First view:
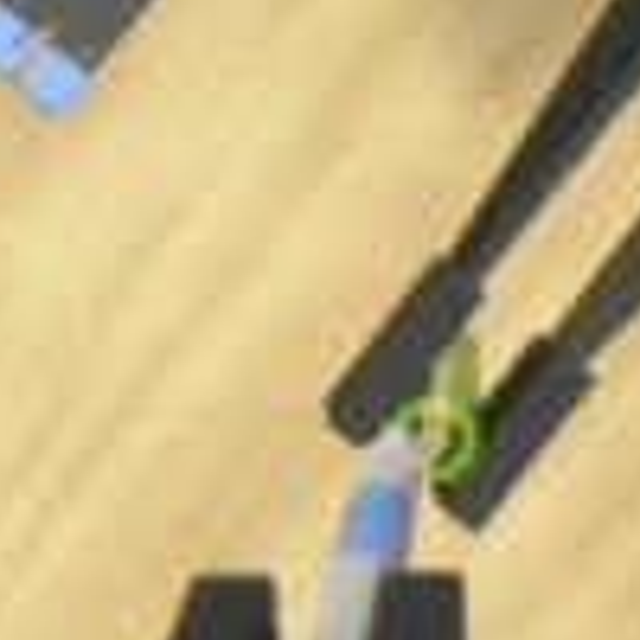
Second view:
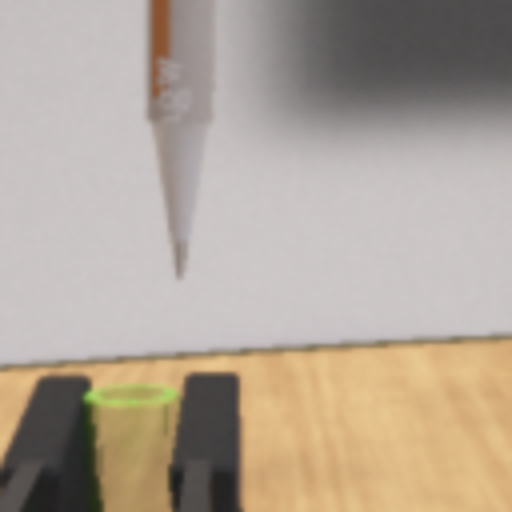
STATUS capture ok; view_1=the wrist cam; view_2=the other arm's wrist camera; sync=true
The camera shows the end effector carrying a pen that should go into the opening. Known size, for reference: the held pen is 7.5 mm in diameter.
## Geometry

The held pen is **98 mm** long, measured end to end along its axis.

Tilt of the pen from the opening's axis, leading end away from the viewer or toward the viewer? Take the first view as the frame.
Away
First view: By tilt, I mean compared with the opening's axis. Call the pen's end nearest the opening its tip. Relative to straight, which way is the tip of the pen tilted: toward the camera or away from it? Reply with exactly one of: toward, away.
away
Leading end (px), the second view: [180, 278]
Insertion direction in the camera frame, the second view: [0.01, 0.97, 0.25]
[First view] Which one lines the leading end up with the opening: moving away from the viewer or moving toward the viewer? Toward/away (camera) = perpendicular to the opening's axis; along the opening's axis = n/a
Away
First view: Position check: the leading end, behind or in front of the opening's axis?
In front
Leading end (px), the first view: [399, 429]
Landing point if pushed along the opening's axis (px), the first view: [406, 399]
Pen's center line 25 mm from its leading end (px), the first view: [386, 488]
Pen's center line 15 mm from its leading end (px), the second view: [180, 143]
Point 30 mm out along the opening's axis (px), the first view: [422, 518]
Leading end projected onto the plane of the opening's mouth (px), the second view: [183, 396]
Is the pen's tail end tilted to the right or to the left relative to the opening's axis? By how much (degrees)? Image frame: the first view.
0.3° left
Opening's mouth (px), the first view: [433, 440]
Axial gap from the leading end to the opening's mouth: 13 mm
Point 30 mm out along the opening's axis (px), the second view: [124, 131]
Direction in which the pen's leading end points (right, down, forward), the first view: [-0.03, -0.39, 0.92]
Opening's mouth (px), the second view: [131, 393]
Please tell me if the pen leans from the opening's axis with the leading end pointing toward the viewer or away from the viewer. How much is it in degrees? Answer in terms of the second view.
1.5° away
